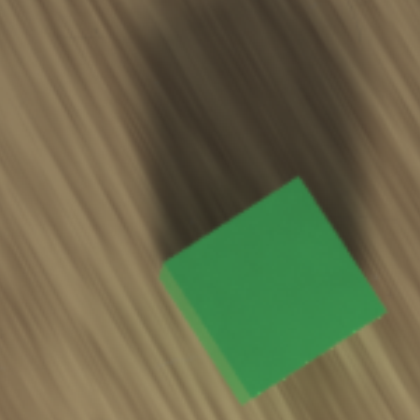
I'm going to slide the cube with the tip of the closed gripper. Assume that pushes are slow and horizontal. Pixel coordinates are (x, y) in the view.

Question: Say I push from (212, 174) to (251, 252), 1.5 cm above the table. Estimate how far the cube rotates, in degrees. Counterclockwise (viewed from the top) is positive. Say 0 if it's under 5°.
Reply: 0
